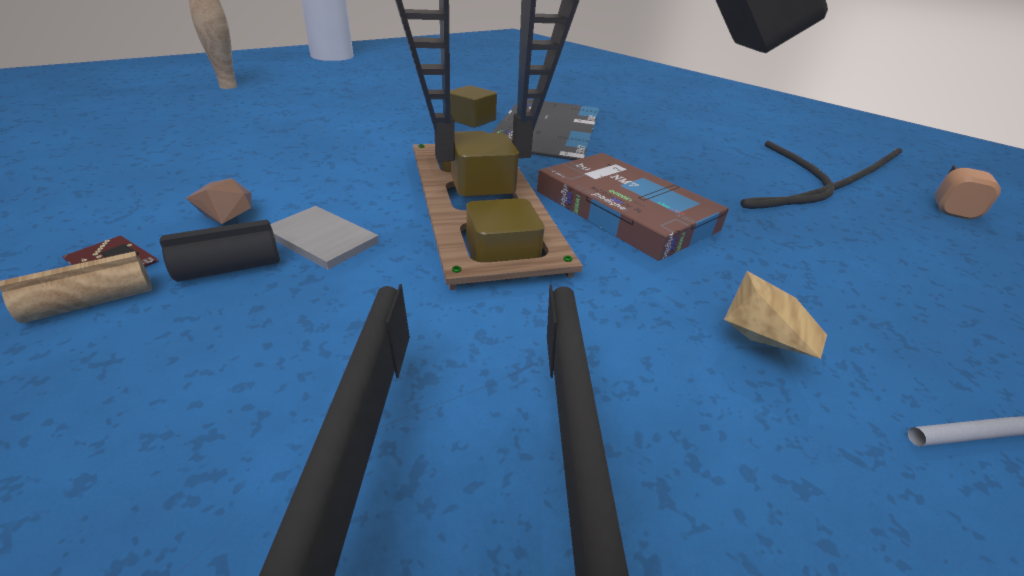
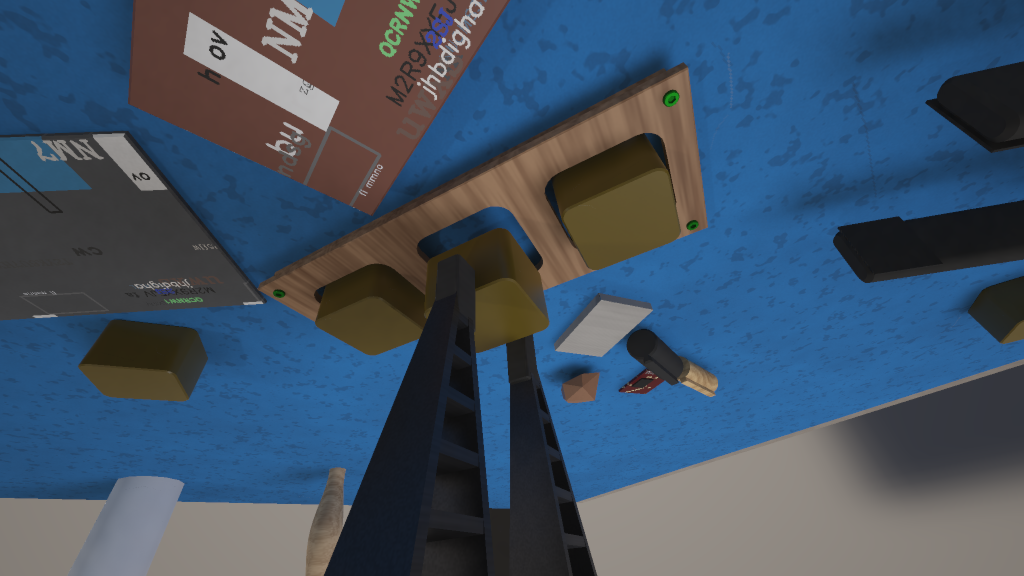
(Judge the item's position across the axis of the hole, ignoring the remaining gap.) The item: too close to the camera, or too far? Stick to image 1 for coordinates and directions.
Too close

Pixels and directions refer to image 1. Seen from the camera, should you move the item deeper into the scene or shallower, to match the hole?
Deeper

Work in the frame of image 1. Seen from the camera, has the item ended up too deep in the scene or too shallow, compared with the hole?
Too shallow
